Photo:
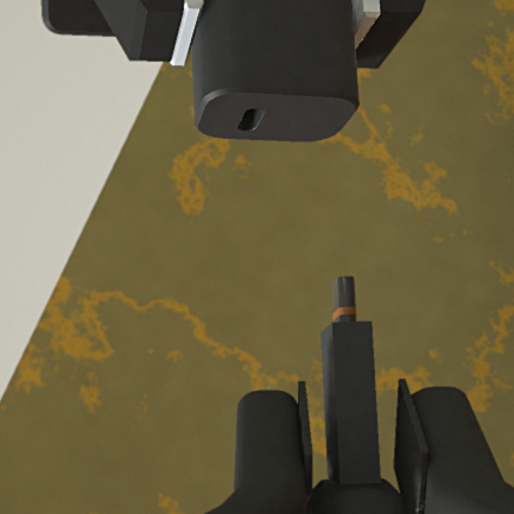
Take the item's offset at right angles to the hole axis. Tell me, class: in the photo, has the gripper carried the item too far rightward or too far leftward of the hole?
It has carried it too far rightward.
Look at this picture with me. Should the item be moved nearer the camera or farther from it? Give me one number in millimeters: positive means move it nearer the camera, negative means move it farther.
-10 mm
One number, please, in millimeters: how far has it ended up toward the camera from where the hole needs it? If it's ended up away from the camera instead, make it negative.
+10 mm
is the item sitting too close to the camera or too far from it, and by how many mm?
too close to the camera, 10 mm
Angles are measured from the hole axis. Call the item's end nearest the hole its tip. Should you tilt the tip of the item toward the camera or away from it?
away
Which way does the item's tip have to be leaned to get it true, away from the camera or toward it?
Away
